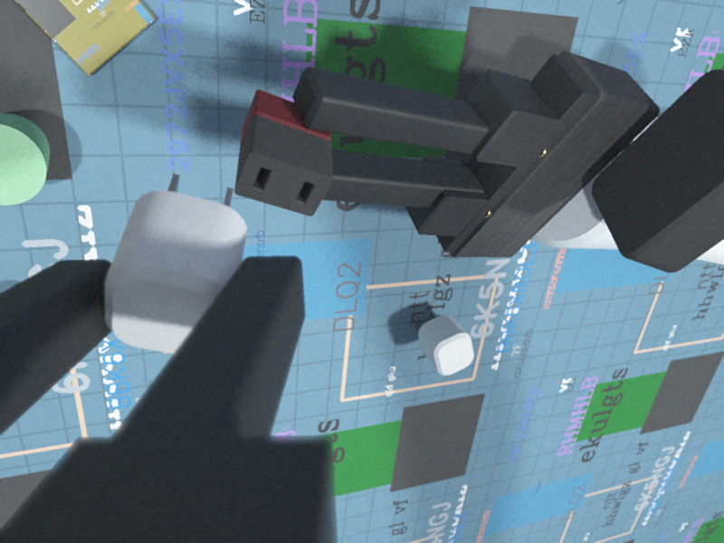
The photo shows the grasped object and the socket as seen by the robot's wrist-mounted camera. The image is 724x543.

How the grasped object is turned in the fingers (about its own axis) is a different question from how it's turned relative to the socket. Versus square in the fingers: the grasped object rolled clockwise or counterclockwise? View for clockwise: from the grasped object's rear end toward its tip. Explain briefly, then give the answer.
Across its tip, its midline runs from (172, 182) to (231, 196)
Square in the fingers, that would run from (173, 190) to (231, 188)
So it's rolled about 21° clockwise
Final answer: clockwise
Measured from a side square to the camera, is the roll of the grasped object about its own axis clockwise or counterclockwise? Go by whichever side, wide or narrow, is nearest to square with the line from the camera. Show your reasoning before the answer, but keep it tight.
Across its tip, its midline runs from (172, 182) to (231, 196)
Square to the camera, that would run from (172, 180) to (231, 198)
So it's rolled about 4° counterclockwise
Final answer: counterclockwise
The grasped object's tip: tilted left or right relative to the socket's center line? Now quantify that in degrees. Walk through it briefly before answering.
Tip at (202, 189)
30 mm back along its center line: (176, 283)
If it were straight, that would be at (185, 286)
The difference has a component of 8.6 px left
At about 5.02 px/mm, that's 8.6 / 5.02 = 1.7 mm
Its rear end leans asin(1.7 / 30) = 3° that way, so its tip points right
Final answer: 3° right
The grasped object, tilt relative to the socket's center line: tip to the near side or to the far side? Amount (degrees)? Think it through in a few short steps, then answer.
If it were straight, the grasped object would be seen about 43° from end-on
It's seen about 42° from end-on
Its rear end leans 43 - 42 = 1° to the near side, so its tip points to the far side
Final answer: 1° to the far side
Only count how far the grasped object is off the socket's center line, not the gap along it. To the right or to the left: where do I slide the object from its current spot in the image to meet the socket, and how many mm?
To the right, 20.4 mm
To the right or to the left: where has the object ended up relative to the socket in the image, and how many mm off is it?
To the left, 20.4 mm
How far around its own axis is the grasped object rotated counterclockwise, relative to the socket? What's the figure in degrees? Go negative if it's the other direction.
+6
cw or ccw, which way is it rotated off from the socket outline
ccw
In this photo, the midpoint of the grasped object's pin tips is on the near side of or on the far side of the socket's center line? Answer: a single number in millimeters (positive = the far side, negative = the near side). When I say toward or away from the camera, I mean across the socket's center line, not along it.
-7.9
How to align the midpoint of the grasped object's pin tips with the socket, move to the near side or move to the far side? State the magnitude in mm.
7.9 mm to the far side
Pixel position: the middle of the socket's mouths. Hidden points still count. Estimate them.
(283, 186)
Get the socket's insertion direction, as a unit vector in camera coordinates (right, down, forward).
[-0.06, -0.78, 0.63]
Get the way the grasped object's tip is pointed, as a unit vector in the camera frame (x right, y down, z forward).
[-0.01, -0.76, 0.65]
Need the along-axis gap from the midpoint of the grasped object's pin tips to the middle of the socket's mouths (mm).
14.1
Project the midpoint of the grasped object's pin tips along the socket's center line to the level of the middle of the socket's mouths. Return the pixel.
(209, 153)
